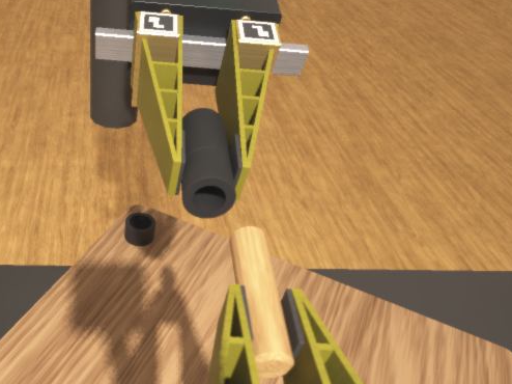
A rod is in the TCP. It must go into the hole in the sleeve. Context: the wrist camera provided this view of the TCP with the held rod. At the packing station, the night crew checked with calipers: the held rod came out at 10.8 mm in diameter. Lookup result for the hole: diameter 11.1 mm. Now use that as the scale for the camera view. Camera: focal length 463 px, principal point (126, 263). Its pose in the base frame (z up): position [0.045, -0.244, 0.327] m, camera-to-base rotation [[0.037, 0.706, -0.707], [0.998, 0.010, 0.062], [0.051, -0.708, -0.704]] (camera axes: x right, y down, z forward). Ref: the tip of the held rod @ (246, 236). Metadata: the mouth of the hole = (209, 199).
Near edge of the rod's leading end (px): (245, 226)
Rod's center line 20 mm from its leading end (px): (256, 285)
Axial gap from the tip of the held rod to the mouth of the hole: 16 mm
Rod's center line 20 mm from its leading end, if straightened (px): (256, 285)
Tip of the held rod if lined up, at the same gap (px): (212, 232)
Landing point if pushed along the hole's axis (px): (240, 203)
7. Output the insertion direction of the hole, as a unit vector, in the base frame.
[-1.00, 0.09, 0.03]
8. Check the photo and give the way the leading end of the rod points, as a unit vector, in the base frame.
[-1.00, 0.09, 0.03]
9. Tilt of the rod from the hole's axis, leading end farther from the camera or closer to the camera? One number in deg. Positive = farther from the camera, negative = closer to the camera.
0
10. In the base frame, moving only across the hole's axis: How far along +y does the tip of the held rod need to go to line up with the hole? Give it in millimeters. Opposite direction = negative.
-11
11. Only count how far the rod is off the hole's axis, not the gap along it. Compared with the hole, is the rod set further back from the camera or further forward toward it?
Further back
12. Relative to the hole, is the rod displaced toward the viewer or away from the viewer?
Away from the viewer
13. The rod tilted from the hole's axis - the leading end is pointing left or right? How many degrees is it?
0°
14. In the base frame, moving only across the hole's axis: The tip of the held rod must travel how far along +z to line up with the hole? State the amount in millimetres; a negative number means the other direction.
1
